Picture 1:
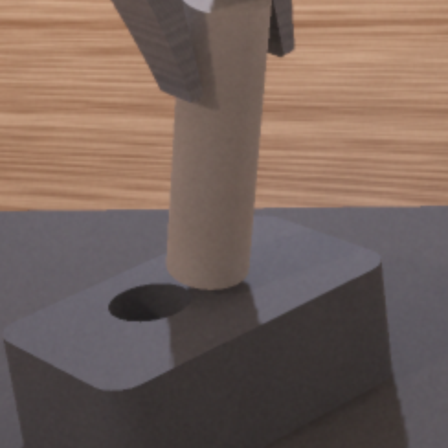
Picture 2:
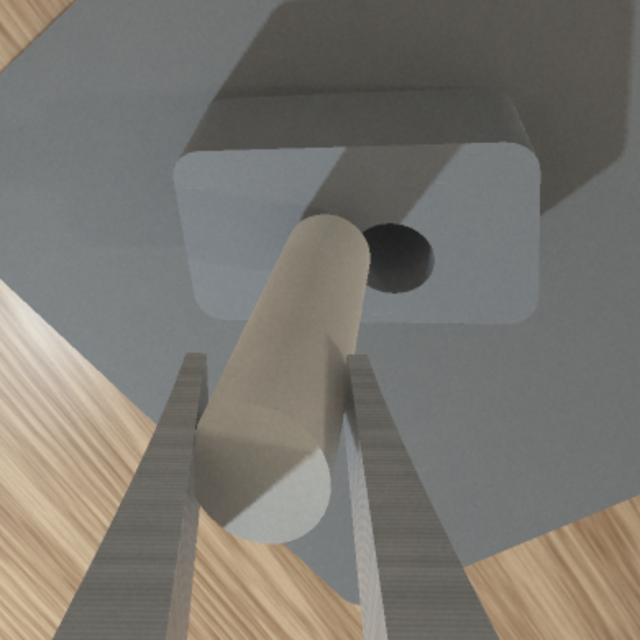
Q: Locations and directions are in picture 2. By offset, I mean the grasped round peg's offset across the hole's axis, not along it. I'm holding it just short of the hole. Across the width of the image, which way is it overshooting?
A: To the left.
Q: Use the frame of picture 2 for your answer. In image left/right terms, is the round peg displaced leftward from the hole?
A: Yes
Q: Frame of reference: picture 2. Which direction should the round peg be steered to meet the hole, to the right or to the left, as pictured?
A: It should be steered to the right.
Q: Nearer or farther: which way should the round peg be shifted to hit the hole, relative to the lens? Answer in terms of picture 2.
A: Farther
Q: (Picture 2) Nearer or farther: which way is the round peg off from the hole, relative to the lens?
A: Nearer
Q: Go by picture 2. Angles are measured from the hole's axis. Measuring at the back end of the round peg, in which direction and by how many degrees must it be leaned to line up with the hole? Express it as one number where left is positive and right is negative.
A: -4°
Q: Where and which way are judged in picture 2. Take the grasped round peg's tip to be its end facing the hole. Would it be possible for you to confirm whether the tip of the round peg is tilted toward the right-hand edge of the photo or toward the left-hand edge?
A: It is tilted toward the right-hand edge.
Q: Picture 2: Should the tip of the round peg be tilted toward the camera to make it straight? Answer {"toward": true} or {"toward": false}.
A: {"toward": true}
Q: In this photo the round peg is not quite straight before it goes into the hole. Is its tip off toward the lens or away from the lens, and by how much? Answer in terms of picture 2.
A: Away from the lens, 13°
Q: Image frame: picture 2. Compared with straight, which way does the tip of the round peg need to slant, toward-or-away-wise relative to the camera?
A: Toward the camera
